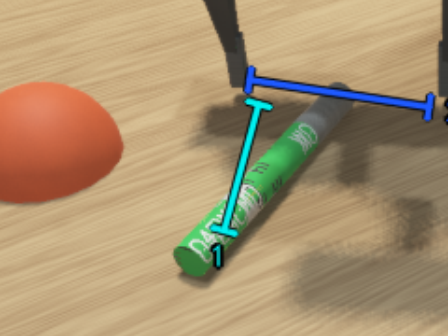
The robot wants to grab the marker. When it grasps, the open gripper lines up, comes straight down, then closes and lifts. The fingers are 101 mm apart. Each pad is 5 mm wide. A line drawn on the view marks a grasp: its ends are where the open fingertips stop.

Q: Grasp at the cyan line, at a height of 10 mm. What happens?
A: A finger hits the marker on the way in.
